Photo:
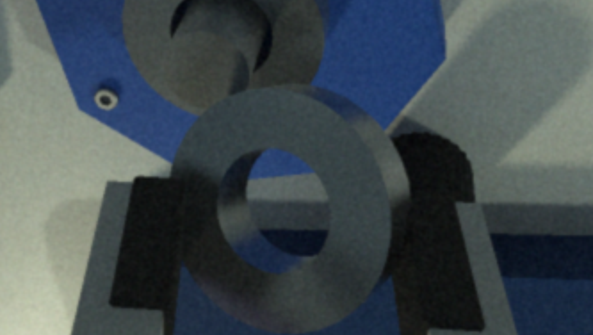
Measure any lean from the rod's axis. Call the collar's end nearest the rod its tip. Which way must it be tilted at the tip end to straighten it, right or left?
left

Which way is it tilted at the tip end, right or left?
right

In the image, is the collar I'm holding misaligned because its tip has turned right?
Yes

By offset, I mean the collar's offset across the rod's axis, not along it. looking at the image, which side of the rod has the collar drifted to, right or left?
right

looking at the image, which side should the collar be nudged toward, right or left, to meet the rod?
left

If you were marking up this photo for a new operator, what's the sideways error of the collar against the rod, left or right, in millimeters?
Right, 19 mm

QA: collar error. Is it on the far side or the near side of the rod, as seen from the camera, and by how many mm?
Far side, 11 mm

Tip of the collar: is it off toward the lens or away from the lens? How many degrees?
Away from the lens, 21°
